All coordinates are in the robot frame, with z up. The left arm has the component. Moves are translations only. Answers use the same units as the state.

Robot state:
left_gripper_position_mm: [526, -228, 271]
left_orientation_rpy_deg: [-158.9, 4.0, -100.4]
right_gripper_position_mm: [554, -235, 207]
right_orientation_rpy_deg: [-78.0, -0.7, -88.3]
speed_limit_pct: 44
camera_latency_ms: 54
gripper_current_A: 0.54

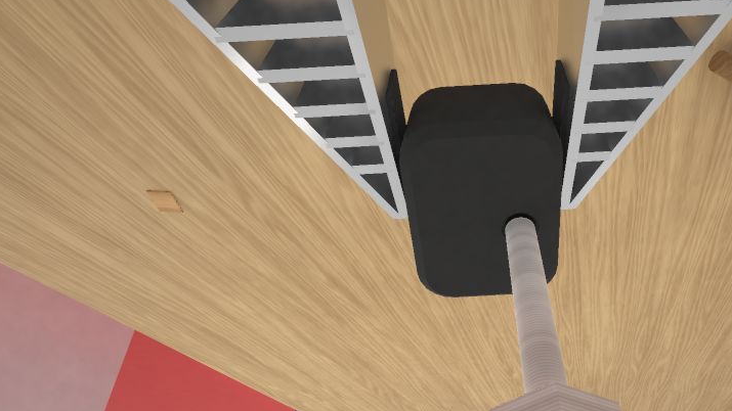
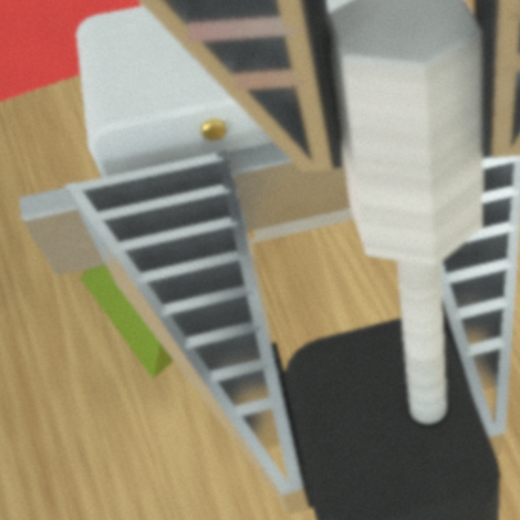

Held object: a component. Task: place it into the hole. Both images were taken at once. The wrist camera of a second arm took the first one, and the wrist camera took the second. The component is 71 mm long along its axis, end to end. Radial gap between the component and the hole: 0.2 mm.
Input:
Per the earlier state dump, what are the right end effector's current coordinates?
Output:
[554, -235, 207]
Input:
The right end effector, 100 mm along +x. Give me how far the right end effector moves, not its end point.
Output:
[100, 0, 0]
